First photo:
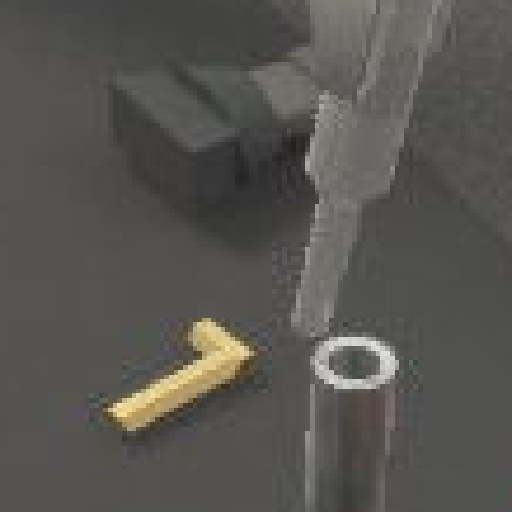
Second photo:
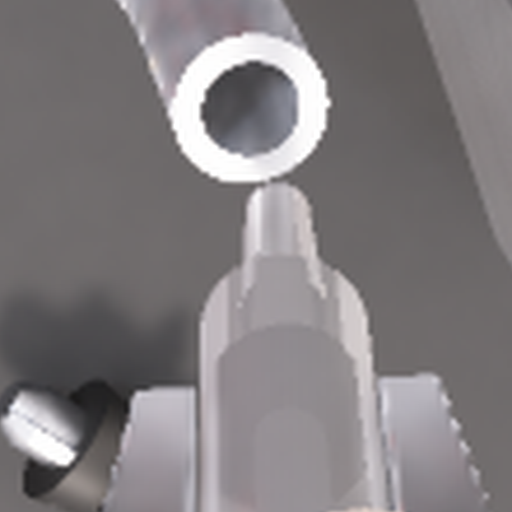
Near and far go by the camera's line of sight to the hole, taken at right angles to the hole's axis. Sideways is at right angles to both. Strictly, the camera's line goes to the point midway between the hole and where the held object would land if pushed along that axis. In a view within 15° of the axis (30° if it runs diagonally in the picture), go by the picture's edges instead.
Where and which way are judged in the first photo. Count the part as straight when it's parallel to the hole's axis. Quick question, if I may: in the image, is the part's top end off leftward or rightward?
It is off 10° rightward.

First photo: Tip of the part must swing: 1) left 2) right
2

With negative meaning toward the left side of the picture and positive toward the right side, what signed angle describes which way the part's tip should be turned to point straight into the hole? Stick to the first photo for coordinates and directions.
+10°

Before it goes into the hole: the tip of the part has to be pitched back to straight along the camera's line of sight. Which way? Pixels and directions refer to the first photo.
Away from the lens

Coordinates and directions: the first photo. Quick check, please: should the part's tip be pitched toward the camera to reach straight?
No

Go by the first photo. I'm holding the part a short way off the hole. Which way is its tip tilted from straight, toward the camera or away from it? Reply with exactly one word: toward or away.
toward

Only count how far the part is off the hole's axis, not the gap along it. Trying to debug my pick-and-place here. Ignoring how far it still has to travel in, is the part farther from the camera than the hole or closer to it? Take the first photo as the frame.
Farther

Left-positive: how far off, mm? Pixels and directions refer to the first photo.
5.7 mm

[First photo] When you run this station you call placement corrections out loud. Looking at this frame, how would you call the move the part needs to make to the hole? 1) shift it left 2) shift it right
2

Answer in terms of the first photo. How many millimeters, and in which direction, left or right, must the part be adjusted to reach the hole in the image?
5.7 mm, right
